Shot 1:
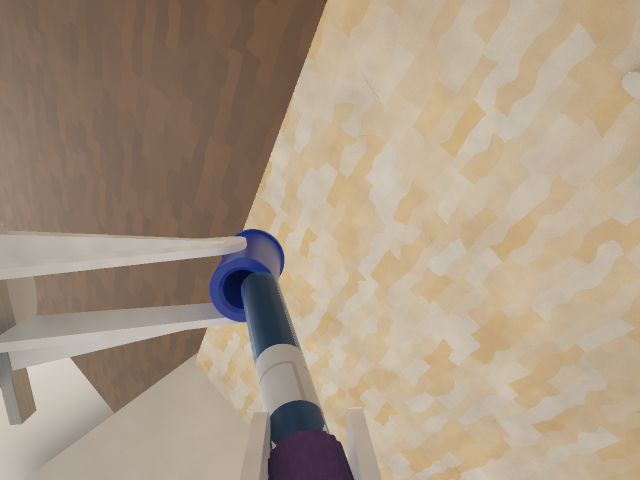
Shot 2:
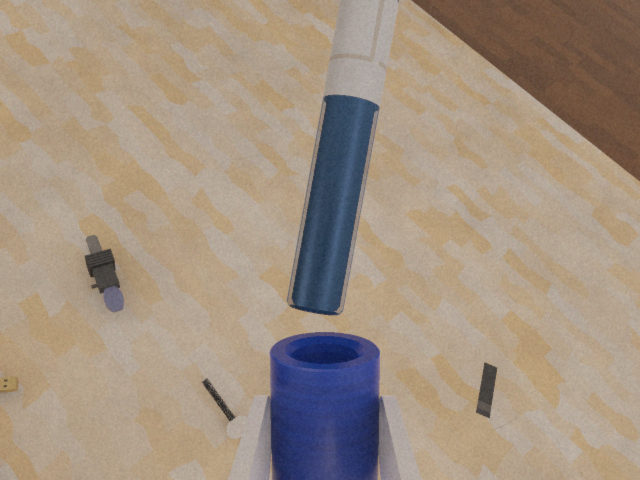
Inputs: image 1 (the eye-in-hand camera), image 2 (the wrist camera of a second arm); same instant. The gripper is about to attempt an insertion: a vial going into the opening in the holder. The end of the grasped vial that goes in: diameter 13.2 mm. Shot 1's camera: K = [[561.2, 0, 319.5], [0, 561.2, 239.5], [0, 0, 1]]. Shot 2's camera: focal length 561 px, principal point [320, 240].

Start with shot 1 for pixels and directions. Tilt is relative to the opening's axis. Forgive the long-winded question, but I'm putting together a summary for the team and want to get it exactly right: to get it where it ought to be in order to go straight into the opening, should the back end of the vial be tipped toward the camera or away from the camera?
Toward
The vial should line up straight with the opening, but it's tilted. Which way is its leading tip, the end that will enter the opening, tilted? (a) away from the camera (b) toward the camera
b
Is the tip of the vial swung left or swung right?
It's swung left.
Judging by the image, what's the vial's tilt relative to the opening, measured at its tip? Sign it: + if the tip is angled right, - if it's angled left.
-12.4°
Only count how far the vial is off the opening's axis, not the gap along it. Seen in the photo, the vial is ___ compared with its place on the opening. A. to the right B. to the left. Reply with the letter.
A
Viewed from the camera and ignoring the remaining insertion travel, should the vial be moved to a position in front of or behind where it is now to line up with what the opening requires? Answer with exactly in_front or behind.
behind
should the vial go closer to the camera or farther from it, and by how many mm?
farther from the camera, 4.9 mm
